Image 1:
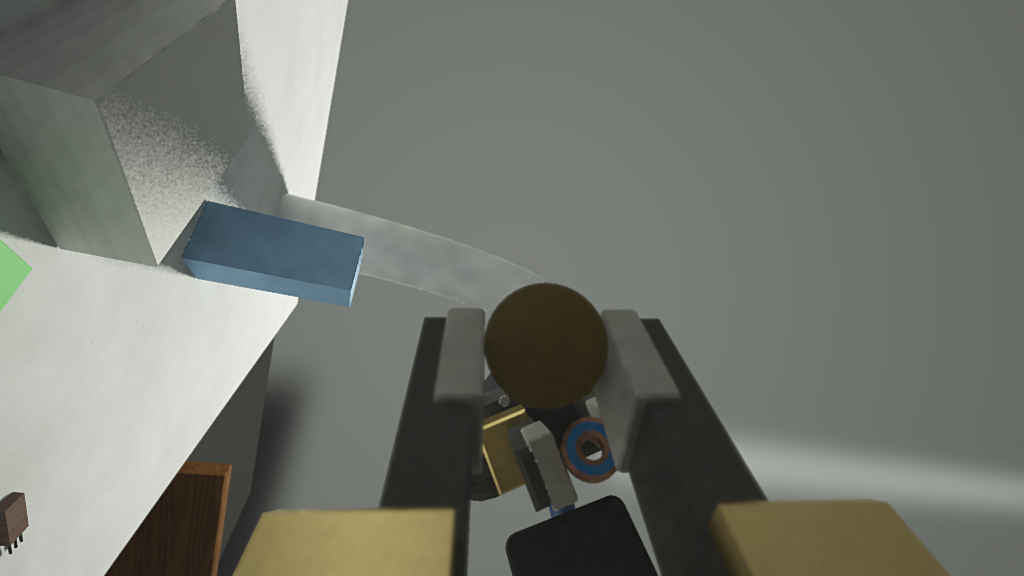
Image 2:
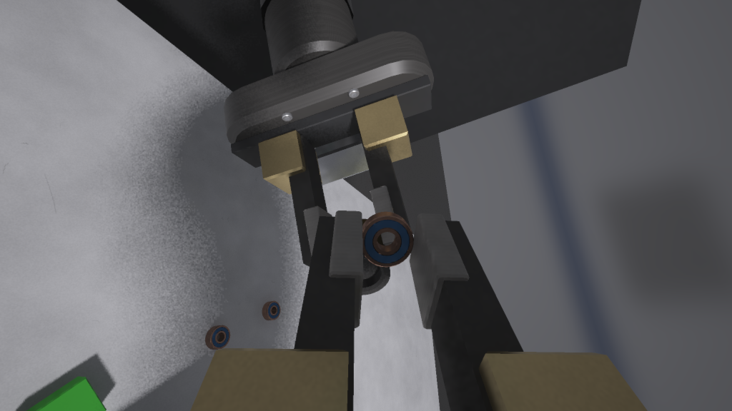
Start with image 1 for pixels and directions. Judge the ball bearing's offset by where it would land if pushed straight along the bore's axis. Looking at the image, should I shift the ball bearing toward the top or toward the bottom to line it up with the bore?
Shift it toward the top of the image.

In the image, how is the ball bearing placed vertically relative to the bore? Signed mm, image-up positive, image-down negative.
-26.1 mm

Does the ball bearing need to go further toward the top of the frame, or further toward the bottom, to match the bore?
Further toward the top

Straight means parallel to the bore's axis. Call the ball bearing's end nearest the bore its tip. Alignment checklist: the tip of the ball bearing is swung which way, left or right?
left

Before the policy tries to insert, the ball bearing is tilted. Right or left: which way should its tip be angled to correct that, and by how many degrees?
Right, 7 degrees

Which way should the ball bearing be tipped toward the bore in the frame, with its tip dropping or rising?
dropping

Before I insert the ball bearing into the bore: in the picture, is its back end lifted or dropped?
Dropped

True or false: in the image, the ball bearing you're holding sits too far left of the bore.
False
